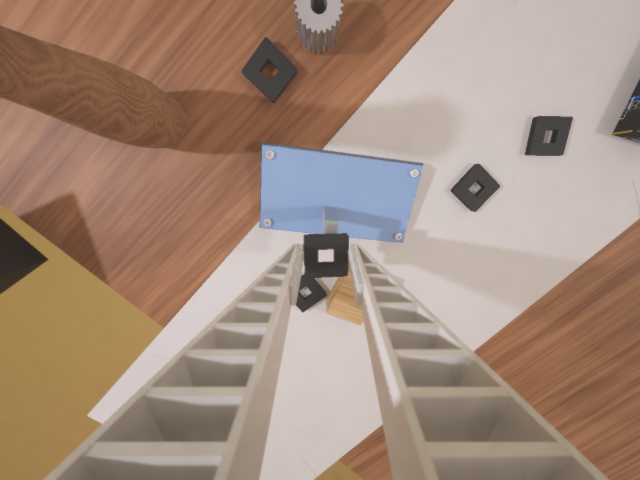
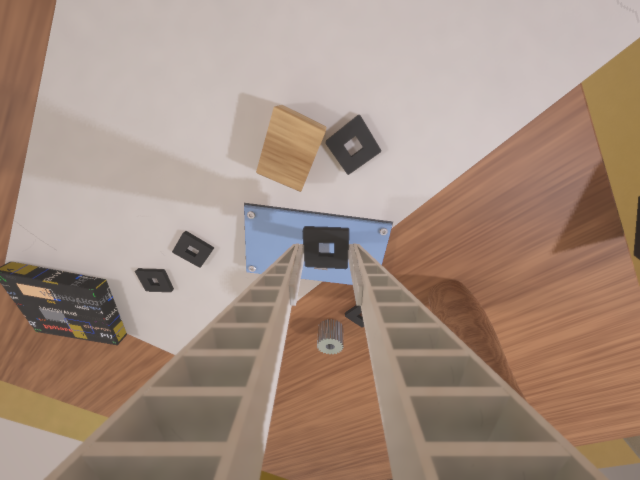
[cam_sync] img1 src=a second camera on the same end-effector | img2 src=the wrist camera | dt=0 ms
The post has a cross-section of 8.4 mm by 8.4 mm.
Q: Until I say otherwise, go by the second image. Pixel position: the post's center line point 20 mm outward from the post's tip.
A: [319, 285]
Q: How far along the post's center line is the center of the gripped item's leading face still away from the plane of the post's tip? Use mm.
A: 3.1 mm
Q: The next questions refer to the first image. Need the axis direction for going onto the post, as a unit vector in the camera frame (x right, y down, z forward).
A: [-0.03, -0.37, 0.93]
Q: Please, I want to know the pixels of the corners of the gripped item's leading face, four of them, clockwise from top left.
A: [303, 234], [347, 232], [346, 273], [304, 275]
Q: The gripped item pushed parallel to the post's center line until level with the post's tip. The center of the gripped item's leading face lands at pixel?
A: [325, 252]
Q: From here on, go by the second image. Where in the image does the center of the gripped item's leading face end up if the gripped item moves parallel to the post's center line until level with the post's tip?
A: [326, 243]
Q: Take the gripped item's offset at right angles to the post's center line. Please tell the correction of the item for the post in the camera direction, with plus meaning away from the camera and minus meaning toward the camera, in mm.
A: +15.0 mm
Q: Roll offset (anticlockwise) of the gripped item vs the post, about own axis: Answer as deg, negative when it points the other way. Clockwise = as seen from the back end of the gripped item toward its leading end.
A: 7
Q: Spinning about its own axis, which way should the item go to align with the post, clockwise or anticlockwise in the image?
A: It should go clockwise.
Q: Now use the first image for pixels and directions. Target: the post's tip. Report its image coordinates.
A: [331, 228]
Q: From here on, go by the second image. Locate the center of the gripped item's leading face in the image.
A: [326, 246]
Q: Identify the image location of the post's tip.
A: [321, 265]
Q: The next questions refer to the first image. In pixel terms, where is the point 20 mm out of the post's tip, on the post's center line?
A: [333, 241]
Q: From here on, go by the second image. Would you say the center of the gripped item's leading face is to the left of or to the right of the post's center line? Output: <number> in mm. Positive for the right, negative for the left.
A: 2.2
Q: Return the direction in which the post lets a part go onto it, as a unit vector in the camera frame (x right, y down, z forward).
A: [0.03, -0.43, 0.90]
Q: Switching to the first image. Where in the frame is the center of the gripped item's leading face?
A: [325, 254]
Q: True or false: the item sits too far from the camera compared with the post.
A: True
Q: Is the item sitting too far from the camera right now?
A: Yes
